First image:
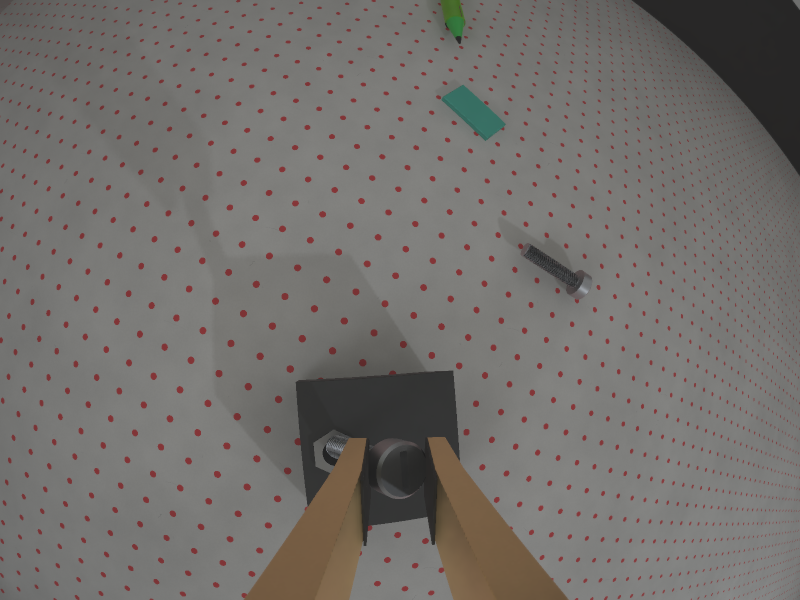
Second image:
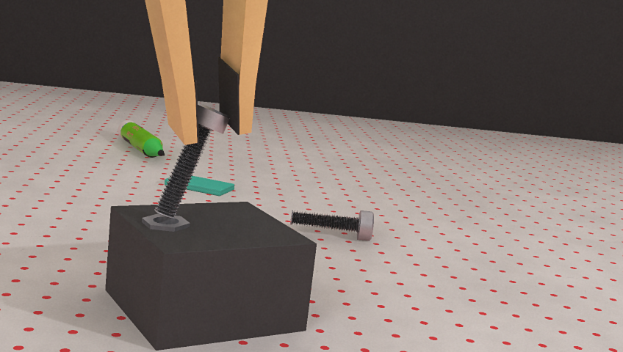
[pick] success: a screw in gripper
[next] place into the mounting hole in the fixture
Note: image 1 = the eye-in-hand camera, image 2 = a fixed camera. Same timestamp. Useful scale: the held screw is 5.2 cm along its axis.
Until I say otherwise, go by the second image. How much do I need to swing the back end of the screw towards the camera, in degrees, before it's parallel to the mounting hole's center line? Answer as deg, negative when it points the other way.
7
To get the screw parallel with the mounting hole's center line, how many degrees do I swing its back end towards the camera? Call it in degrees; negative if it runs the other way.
7
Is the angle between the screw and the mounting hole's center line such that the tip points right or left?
left
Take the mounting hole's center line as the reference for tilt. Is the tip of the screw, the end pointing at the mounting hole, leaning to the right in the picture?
No
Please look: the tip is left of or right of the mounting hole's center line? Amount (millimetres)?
left, 1.1 mm
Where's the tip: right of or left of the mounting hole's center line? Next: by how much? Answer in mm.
left, 1.1 mm
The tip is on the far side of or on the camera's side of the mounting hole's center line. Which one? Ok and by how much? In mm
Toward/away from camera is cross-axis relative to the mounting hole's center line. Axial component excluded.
far side, 3.3 mm
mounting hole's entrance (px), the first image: [335, 453]
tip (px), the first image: [336, 446]
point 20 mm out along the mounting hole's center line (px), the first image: [339, 463]
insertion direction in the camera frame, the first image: [-0.22, 0.20, 0.95]
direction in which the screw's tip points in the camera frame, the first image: [-0.54, 0.19, 0.82]
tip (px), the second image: [164, 214]
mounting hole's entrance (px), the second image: [166, 220]
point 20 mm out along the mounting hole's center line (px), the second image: [169, 176]
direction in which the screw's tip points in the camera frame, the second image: [-0.41, 0.91, 0.03]
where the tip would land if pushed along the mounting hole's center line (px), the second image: [163, 218]
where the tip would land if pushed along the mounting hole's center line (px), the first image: [335, 445]
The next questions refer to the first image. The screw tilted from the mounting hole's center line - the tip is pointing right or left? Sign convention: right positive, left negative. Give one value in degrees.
-20
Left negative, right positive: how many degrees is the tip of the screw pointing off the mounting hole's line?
-20°
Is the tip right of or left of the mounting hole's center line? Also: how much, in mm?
0.0 mm
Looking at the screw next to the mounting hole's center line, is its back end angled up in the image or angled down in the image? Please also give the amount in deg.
up, 1 degree
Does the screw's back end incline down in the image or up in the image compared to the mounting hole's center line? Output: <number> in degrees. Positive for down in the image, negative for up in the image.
-1
